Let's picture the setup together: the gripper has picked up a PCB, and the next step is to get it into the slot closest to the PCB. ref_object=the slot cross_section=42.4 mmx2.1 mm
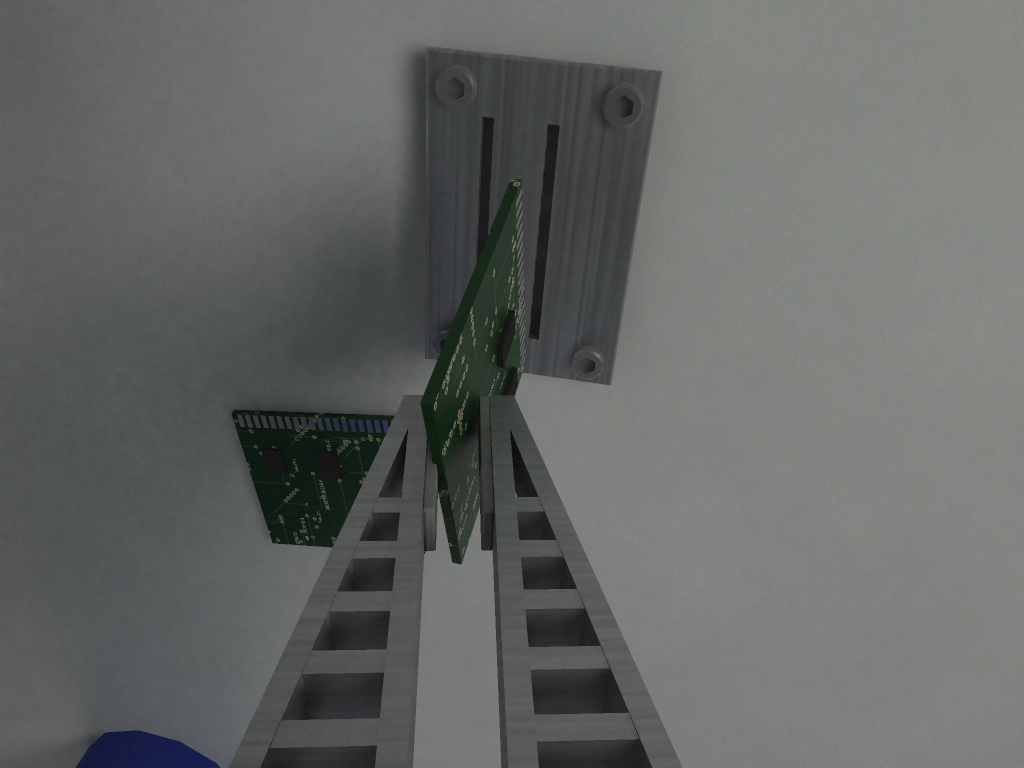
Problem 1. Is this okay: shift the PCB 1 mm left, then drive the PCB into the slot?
Not yet. That move goes the wrong way. Swing the PCB's rear end 20° toward the camera, pivoting on its leading end. Shift the PCB 1 mm right. Then slide it straight in.
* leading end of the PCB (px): [519, 280]
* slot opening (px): [542, 240]
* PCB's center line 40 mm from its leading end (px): [448, 482]
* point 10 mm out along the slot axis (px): [535, 262]
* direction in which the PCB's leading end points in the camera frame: [0.25, -0.77, 0.59]
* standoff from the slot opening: 18 mm
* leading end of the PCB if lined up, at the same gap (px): [528, 282]
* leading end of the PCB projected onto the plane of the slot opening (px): [534, 238]
